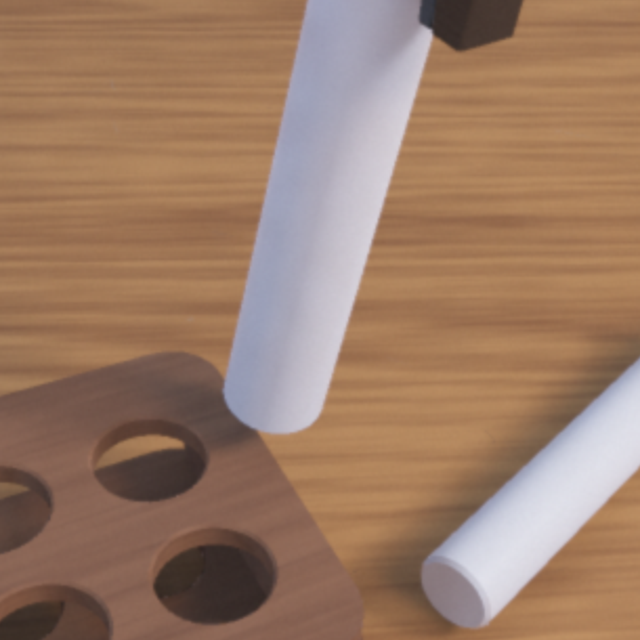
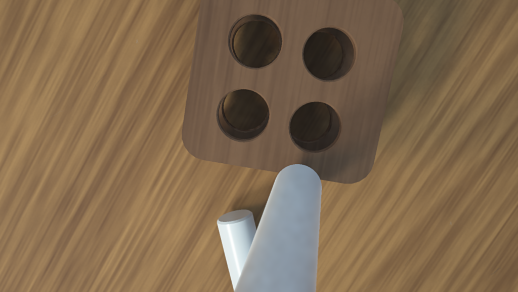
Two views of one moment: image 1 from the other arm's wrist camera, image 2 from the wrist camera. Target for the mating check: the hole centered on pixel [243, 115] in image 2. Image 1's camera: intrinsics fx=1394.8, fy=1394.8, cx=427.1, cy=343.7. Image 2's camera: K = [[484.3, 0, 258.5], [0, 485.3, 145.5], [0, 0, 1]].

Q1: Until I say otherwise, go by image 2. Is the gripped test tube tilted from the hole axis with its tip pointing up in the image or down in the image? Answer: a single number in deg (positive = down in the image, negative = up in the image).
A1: -4
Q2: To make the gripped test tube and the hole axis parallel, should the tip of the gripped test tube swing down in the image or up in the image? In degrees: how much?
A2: down, 4°
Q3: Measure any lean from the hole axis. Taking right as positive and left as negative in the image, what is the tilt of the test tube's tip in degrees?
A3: 8°
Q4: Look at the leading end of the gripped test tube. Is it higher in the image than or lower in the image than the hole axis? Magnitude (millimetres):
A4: lower, 26.5 mm
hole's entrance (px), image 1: (213,572)
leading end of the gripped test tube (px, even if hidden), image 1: (272,398)
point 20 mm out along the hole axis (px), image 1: (213,493)
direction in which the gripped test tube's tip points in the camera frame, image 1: [-0.24, 0.67, 0.70]
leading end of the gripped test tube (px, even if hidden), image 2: (298,186)
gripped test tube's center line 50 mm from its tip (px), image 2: (286,240)
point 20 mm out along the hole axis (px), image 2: (241,121)
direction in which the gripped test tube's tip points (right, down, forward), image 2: [0.14, -0.23, 0.96]
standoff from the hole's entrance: 9.6 mm
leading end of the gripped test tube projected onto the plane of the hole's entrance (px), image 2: (296,180)
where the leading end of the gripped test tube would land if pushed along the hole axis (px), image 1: (271,435)
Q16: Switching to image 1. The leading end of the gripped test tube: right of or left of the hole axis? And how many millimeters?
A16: right, 9.5 mm
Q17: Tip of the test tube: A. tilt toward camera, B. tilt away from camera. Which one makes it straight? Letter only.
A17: A
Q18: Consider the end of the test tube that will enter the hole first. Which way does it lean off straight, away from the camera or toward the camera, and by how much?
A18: Away from the camera, 5°
